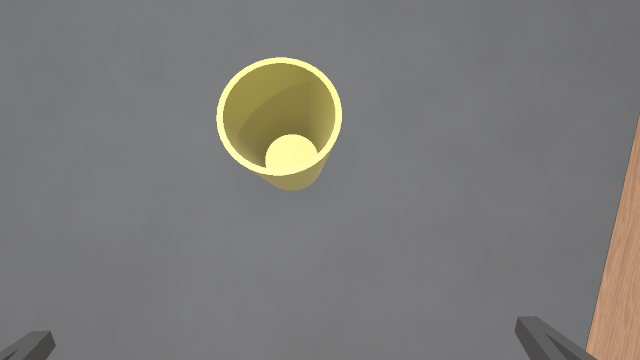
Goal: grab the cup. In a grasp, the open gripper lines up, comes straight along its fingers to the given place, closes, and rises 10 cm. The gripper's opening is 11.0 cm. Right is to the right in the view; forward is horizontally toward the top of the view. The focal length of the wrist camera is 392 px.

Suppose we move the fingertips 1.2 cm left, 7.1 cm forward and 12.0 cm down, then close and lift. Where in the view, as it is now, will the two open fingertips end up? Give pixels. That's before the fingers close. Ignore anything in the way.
(190, 170) and (381, 164)

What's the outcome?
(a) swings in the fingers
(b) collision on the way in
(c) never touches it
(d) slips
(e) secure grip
d

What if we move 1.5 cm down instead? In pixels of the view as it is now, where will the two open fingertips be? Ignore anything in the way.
(90, 328) and (488, 316)

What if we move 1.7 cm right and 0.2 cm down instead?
(127, 337) and (582, 323)

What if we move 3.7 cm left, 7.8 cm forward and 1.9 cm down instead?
(14, 74) and (349, 64)

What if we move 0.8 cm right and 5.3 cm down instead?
(170, 313) and (468, 304)

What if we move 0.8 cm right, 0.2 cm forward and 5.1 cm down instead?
(169, 309) and (469, 300)

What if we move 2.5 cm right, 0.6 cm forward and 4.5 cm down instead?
(212, 296) and (523, 287)
